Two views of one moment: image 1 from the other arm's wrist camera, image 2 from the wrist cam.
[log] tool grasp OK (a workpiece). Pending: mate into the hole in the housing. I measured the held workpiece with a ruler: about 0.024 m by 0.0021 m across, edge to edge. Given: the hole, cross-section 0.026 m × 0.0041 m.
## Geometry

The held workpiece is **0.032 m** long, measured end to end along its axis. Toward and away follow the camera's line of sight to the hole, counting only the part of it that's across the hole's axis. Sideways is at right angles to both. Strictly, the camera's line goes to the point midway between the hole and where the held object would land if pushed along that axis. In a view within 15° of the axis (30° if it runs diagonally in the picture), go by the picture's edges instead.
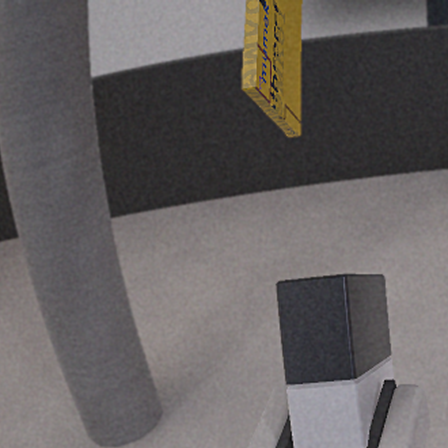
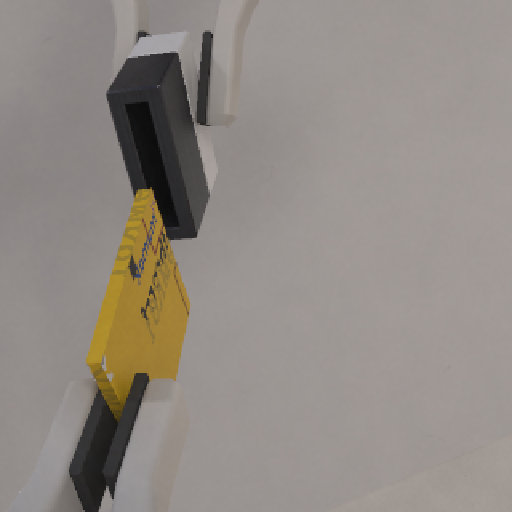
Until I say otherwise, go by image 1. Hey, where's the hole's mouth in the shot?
(336, 276)

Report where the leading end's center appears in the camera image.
(273, 115)

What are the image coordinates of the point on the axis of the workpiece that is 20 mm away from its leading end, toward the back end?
(277, 0)

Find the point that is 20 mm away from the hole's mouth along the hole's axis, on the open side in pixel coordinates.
(328, 146)

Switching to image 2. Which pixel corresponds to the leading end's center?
(165, 249)

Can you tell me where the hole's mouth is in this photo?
(152, 168)

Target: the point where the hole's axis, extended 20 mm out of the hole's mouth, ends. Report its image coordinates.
(124, 235)

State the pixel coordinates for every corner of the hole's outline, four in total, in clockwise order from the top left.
(124, 105), (147, 102), (179, 227), (157, 229)

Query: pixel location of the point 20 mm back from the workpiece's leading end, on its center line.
(140, 351)

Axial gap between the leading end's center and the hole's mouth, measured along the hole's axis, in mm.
25.9 mm

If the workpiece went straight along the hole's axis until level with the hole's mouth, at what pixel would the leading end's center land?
(197, 160)

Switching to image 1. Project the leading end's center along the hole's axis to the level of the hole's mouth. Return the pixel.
(282, 282)

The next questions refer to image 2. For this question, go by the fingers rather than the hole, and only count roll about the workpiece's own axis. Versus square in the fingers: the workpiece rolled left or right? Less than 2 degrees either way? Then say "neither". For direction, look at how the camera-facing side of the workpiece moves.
left

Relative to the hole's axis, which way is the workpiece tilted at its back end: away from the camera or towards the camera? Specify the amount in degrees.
away, 5 degrees

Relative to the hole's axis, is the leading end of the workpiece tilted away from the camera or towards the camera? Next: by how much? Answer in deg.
towards, 5 degrees

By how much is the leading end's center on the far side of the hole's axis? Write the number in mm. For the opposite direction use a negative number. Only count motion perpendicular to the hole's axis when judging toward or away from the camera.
-5.0

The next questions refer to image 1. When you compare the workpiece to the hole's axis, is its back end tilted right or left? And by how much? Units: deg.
right, 2 degrees

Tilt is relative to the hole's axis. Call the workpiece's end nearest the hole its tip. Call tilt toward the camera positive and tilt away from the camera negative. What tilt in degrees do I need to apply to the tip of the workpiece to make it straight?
-6°
